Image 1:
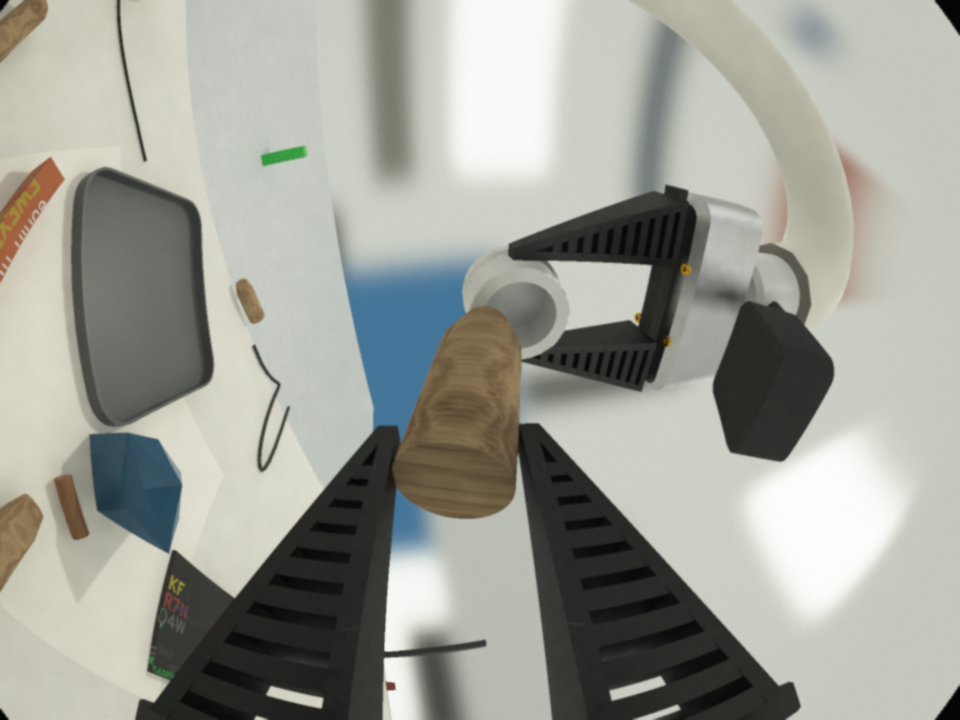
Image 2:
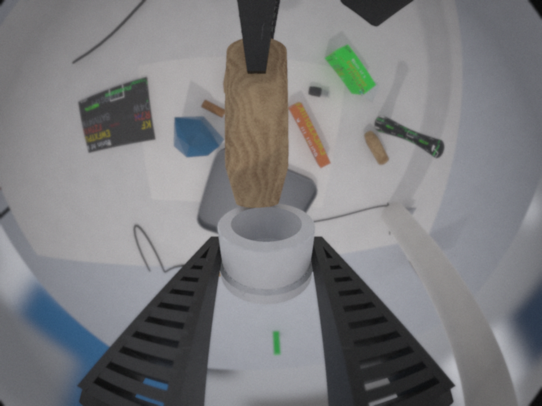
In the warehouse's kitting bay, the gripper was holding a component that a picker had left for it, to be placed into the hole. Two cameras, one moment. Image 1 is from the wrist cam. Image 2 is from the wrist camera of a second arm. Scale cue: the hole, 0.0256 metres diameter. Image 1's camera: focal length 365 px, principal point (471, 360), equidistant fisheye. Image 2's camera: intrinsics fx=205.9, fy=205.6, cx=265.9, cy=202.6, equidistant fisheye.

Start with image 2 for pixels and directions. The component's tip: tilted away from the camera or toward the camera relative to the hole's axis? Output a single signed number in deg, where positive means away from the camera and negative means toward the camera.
-10
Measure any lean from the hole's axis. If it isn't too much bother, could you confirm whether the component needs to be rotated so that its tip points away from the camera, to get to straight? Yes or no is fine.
Yes
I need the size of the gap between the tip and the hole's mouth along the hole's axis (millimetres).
2 mm
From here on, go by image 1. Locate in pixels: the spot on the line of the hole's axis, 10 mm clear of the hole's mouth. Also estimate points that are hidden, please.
(525, 330)
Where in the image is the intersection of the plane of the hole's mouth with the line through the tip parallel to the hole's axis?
(484, 326)
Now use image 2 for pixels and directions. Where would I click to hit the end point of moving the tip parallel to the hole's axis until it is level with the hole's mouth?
(257, 207)
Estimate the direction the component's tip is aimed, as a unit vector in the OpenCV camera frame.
[0.01, 0.97, 0.23]
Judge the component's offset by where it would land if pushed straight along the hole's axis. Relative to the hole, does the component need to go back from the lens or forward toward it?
Forward toward the lens, 12 mm.
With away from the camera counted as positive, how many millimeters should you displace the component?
-12 mm
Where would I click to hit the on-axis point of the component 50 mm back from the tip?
(256, 81)
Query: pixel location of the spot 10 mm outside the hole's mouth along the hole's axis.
(266, 195)
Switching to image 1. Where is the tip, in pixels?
(485, 329)
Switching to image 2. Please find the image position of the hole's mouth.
(266, 221)
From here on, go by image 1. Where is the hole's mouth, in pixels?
(520, 316)
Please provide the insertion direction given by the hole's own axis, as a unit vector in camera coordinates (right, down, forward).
[-0.05, -0.55, 0.84]
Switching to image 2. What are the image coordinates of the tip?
(257, 202)
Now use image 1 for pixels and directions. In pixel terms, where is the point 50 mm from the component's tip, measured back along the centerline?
(463, 436)
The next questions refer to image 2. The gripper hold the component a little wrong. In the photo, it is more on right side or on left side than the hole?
Left side
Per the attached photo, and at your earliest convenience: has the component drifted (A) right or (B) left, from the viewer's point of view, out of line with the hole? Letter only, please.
B
